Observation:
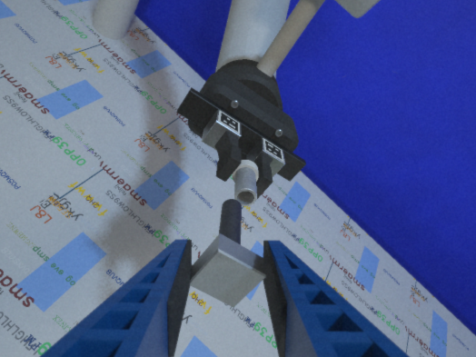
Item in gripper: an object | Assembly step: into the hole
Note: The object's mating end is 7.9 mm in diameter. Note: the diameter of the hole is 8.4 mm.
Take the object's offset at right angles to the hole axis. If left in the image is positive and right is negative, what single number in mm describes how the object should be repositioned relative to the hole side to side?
-6 mm
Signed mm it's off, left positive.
6 mm
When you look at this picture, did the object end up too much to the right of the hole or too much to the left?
left
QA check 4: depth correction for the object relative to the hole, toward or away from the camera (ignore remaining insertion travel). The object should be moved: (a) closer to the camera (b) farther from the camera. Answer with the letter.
b
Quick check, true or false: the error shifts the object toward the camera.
True
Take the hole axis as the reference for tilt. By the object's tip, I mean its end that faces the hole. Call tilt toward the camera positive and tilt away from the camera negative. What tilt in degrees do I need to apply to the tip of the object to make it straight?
+4°
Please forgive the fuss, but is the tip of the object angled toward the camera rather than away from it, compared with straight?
No
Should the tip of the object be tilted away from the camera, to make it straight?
No
